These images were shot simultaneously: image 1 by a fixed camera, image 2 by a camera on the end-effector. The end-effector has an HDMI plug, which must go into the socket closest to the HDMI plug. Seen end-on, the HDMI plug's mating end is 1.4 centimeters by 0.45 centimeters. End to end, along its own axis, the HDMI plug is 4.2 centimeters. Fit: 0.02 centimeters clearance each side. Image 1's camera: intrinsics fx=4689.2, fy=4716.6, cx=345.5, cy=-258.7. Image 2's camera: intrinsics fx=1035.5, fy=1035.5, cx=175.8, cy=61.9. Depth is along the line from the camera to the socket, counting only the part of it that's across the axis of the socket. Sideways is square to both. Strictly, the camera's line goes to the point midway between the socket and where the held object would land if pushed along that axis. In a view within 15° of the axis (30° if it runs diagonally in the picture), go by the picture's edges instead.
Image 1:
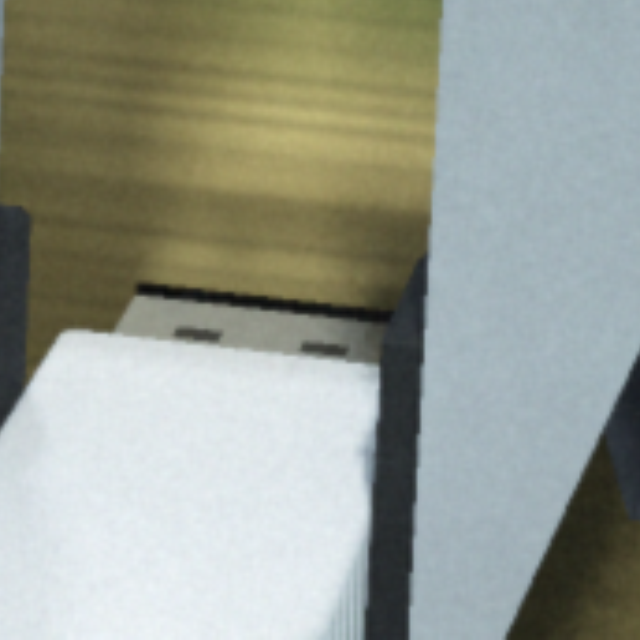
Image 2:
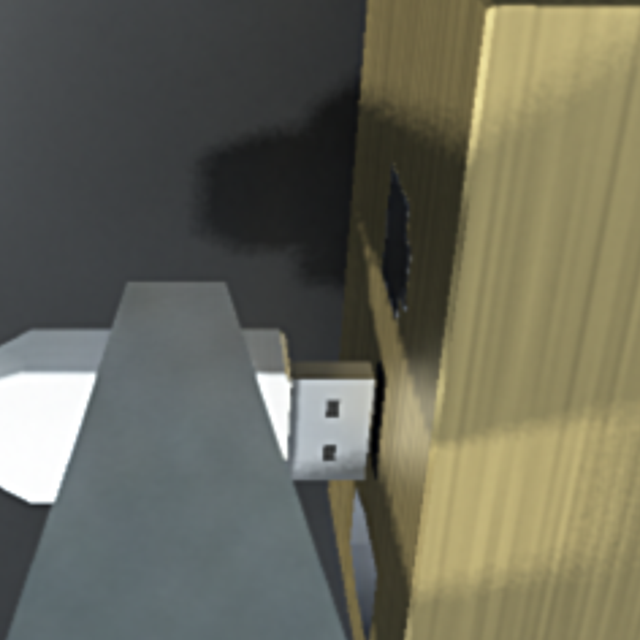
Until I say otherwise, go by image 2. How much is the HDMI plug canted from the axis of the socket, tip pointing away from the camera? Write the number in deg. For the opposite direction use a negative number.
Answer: 0
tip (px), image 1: [275, 353]
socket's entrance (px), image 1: [278, 345]
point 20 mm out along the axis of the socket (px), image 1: [196, 510]
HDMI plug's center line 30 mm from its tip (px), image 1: [144, 613]
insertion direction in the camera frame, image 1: [0.17, -0.24, 0.95]
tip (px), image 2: [367, 415]
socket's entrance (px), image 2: [377, 415]
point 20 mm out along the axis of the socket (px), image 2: [192, 415]
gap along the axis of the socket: 1.0 mm
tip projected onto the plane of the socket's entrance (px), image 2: [377, 415]
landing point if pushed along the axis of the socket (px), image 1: [279, 345]
